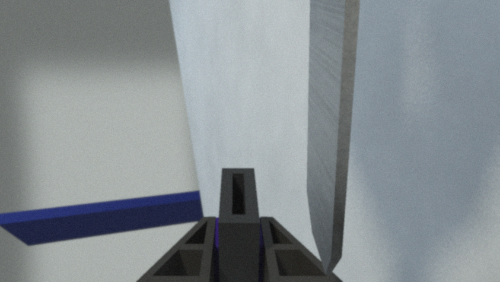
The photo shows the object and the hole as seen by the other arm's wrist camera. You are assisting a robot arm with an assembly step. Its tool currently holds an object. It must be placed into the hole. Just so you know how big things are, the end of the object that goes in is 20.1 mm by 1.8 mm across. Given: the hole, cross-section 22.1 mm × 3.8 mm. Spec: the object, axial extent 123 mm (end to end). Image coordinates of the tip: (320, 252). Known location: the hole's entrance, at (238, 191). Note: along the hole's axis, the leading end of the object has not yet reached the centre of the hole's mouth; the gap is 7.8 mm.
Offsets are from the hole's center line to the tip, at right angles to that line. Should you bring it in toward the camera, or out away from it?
Out away from it
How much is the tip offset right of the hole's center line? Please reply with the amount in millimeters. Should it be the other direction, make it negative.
+20.1
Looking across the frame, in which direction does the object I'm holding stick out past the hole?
To the right.
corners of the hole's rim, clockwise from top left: (232, 173), (243, 173), (245, 214), (231, 214)
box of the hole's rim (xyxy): [231, 173, 245, 214]
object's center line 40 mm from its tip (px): (328, 49)
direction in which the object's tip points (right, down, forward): [0.07, 0.92, 0.40]
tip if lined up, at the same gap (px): (238, 168)
